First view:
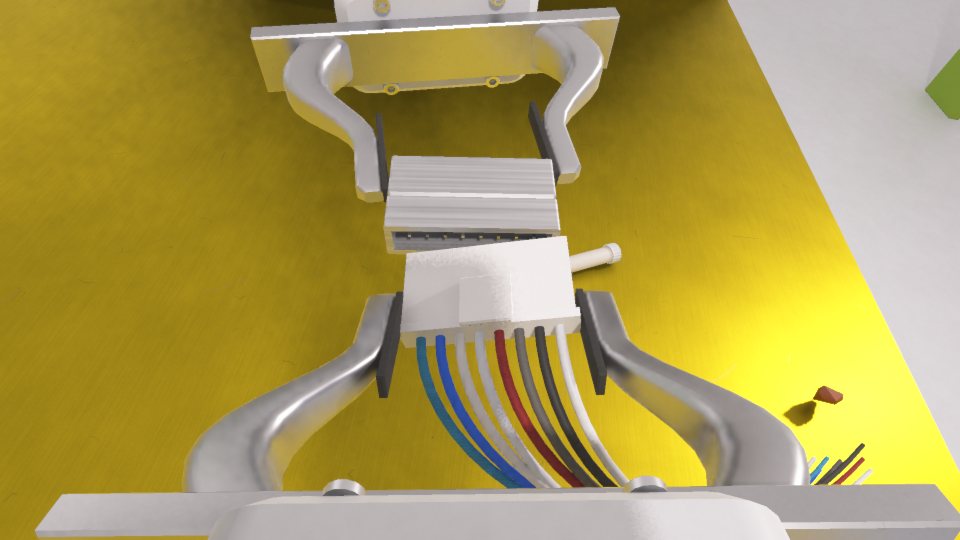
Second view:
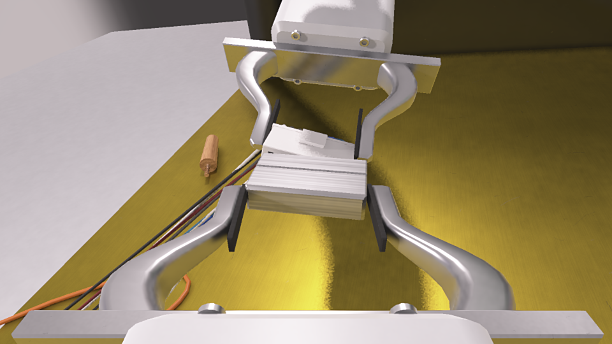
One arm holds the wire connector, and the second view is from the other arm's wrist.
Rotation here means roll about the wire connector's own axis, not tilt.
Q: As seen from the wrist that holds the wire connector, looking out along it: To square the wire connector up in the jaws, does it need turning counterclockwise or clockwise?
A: Clockwise
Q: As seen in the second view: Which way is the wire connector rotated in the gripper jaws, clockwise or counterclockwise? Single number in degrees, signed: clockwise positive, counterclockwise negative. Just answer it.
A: +8
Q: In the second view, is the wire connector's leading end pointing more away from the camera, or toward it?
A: Toward
